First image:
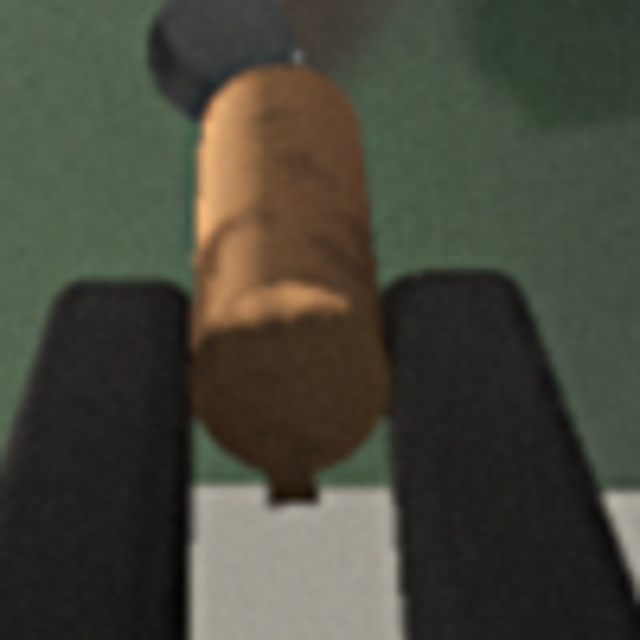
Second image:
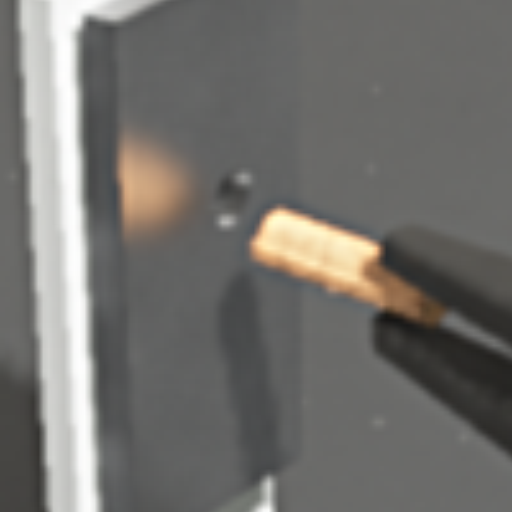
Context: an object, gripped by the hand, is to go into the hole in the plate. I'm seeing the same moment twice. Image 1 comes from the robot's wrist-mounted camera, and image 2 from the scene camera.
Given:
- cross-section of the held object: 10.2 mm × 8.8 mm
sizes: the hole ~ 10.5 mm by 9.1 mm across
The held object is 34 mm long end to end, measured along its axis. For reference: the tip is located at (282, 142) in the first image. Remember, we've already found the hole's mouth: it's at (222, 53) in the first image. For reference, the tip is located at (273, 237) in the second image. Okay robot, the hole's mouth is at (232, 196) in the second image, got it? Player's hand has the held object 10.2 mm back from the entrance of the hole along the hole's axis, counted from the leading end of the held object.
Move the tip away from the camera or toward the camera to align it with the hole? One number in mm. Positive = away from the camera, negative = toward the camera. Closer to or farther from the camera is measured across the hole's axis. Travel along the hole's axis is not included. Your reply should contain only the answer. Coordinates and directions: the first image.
-0.5

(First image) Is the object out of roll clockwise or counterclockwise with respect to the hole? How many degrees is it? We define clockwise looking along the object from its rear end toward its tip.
0.0°

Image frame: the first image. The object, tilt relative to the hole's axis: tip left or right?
left

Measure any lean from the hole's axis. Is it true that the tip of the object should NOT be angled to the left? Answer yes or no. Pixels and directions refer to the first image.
yes

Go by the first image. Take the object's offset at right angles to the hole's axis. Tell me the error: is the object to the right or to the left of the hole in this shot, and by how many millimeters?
To the right, 4.4 millimeters

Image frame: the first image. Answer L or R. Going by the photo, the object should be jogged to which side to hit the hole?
L

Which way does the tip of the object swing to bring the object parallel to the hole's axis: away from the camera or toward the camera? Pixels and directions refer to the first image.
toward

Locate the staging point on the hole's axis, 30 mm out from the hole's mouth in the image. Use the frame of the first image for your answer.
(169, 261)

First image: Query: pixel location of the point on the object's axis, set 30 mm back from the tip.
(288, 348)

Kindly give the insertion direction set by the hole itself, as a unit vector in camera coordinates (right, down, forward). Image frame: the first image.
[0.09, -0.21, 0.97]

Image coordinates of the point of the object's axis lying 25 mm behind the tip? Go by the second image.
(396, 283)

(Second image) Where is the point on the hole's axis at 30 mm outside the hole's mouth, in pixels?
(372, 241)

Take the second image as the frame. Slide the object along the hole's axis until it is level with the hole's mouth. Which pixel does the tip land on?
(226, 222)

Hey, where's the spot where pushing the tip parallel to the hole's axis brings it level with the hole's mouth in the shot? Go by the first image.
(294, 78)

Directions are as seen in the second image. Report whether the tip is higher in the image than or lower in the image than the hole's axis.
lower

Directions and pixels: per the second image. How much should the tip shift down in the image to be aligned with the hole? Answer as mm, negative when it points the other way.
-4.4

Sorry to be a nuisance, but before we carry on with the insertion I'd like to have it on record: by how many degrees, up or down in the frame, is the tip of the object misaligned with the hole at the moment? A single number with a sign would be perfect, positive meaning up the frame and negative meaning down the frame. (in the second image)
+2.0°

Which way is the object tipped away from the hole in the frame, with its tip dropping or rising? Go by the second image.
rising

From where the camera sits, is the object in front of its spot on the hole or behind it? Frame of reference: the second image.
behind
